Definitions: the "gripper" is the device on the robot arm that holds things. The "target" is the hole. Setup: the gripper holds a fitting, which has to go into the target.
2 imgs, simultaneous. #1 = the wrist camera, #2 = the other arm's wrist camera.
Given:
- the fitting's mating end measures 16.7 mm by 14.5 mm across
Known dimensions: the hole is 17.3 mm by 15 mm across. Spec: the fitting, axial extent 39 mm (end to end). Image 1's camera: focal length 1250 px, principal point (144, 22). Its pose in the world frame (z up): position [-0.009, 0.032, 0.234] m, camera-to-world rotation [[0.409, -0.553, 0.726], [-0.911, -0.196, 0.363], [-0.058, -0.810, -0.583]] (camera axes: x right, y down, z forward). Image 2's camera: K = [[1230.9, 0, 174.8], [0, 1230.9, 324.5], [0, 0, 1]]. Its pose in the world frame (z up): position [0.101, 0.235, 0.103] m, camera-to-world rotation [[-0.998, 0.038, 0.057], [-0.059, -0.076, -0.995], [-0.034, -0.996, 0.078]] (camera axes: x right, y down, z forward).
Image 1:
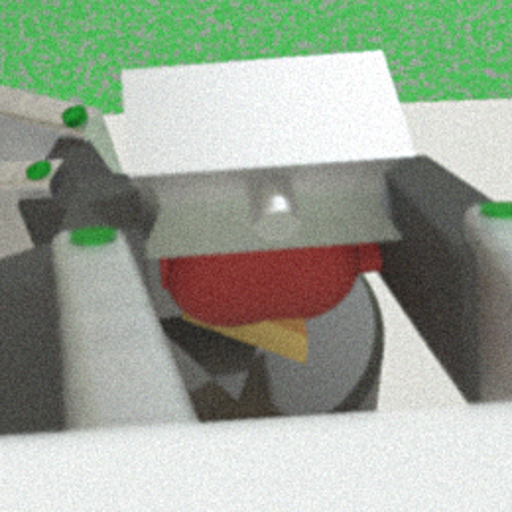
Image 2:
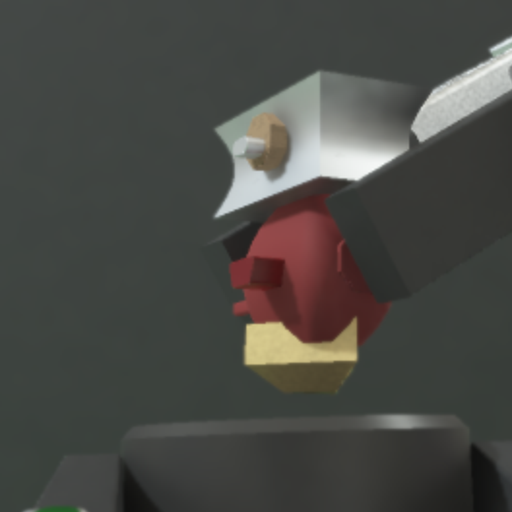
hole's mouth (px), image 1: (220, 338)
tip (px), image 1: (257, 330)
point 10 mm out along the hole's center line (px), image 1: (220, 287)
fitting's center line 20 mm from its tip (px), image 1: (259, 225)
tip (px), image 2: (318, 392)
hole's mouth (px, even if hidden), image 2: (322, 421)
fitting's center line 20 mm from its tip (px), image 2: (317, 244)
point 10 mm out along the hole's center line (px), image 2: (318, 343)
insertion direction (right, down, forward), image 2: [0.03, 0.99, -0.10]
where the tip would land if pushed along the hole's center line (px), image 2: (319, 422)
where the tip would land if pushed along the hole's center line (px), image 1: (257, 350)

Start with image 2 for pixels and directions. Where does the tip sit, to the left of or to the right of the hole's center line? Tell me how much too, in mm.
0.4 mm left

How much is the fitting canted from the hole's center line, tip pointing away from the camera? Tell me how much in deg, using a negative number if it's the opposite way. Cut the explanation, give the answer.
0

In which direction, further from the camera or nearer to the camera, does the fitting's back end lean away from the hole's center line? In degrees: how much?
0°

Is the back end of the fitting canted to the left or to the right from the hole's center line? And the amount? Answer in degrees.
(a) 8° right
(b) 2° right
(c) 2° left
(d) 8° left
b

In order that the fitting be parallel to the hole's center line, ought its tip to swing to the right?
yes

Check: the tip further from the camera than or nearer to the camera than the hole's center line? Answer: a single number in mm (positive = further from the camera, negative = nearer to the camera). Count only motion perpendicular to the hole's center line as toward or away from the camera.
5.1

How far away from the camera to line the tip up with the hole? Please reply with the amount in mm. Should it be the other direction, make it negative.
-5.1

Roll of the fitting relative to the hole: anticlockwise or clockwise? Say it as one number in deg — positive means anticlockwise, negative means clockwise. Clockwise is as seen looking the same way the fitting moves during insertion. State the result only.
23

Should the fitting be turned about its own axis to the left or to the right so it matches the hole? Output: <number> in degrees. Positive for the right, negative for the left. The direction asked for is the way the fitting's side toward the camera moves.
-23

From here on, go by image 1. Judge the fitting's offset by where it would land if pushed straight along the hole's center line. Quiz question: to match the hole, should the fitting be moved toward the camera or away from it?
Away from it

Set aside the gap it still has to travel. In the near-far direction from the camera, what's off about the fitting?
It's too near the camera.

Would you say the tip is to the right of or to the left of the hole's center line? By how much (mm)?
4.9 mm right
